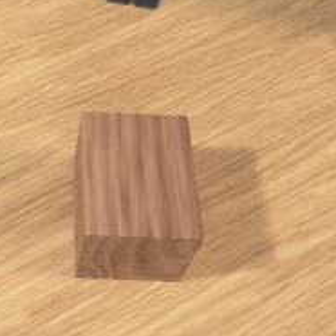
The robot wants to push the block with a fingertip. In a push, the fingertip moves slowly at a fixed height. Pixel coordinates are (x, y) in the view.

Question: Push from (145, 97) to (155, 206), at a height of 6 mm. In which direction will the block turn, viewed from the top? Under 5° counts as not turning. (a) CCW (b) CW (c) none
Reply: b
